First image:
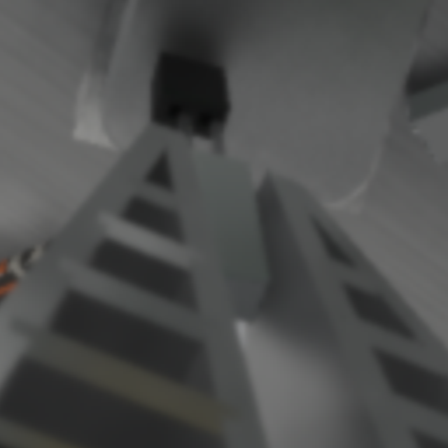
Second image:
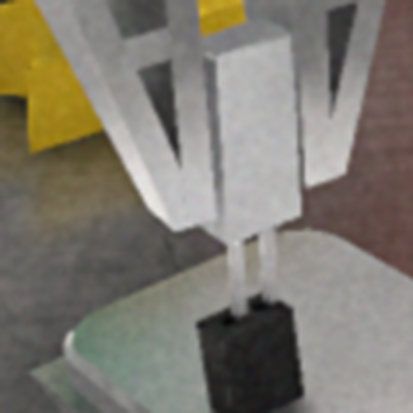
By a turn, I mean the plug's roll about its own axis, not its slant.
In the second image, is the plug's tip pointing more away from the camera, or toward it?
Away
